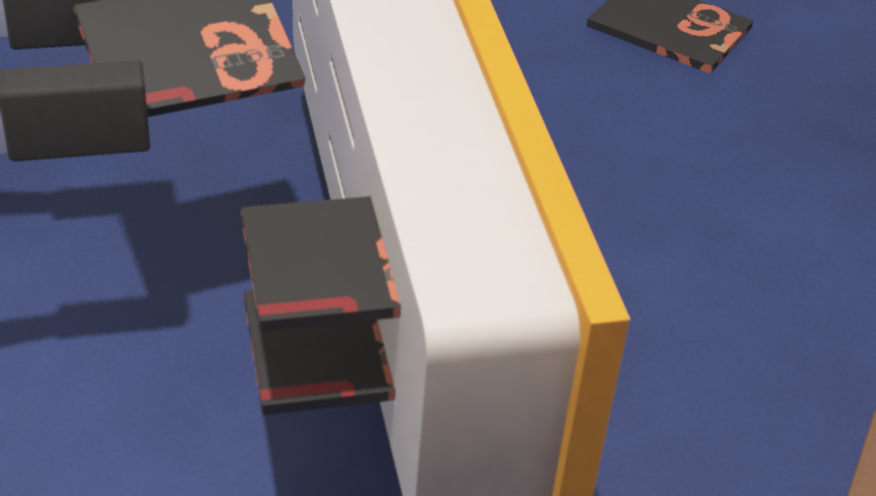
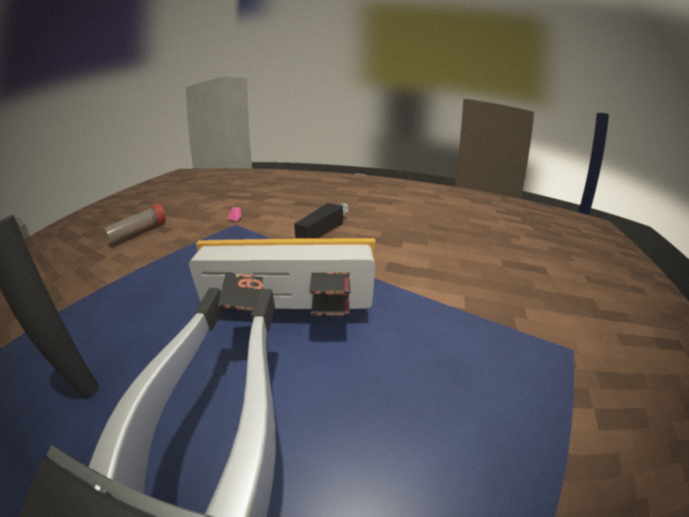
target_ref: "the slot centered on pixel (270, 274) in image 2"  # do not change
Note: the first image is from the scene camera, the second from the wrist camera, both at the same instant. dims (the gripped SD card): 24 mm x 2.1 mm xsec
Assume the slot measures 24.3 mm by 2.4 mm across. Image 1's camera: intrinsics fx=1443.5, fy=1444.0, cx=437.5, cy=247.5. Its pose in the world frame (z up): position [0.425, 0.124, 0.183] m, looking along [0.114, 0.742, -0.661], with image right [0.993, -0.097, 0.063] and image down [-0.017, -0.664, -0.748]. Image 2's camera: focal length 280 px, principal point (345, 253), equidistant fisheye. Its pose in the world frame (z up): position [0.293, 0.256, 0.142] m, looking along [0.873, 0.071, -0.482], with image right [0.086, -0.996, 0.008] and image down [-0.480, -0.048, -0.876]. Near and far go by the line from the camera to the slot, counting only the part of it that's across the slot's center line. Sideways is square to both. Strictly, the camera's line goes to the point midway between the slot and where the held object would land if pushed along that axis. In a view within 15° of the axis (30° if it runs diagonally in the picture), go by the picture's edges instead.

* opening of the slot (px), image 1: (341, 97)
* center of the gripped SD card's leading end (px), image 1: (282, 29)
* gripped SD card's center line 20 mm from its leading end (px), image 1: (165, 50)
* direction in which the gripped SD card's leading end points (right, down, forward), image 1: [0.91, -0.22, 0.34]
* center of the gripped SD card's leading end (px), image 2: (244, 275)
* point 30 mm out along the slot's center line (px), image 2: (260, 303)
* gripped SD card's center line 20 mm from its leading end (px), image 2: (241, 294)
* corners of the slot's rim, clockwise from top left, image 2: (252, 272), (289, 272), (289, 275), (253, 275)
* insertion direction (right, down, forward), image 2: [-0.03, -0.48, 0.88]
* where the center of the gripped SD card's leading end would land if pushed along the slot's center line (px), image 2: (247, 269)
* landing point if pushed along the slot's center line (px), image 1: (327, 26)

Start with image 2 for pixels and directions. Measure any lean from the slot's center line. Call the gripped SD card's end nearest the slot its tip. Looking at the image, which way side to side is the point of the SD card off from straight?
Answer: Left

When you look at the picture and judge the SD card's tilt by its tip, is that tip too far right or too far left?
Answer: The tip is too far left.

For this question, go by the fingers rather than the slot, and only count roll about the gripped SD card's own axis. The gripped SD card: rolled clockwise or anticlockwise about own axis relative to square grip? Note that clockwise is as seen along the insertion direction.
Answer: clockwise

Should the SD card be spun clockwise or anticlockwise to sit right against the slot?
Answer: anticlockwise

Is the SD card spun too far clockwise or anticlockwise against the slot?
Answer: clockwise

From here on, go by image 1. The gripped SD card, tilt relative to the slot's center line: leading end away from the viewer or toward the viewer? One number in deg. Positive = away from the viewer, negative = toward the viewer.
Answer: 9.8

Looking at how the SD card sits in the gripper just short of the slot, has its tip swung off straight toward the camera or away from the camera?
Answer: Its tip has swung 9.8° away from the camera.

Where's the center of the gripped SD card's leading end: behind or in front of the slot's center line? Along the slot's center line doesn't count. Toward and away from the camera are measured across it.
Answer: behind
